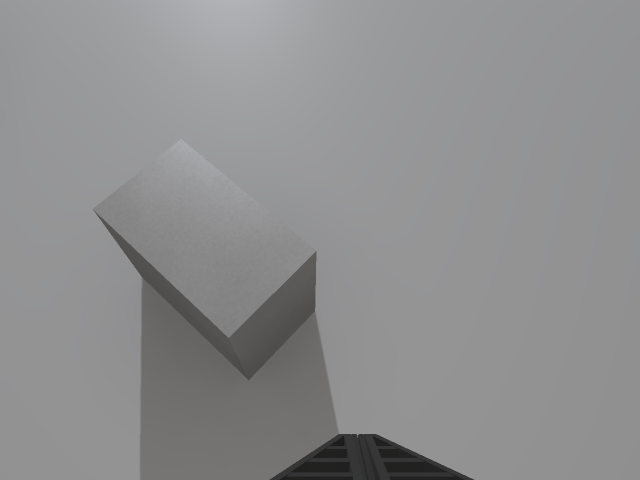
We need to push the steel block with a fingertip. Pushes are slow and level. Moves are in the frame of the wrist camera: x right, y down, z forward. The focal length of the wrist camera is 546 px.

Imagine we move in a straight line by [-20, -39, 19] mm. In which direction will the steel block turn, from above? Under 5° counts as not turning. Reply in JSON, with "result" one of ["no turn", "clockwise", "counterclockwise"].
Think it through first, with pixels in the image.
The push goes from [357, 459] to [270, 273].
In the image, it goes mostly up.
The center of mass is at [216, 265]. Projected to the push's height, it's at [209, 245].
The push's line passes right of the center of mass.
Pushing up, right of the center of mass, turns it counterclockwise.
Answer: {"result": "counterclockwise"}
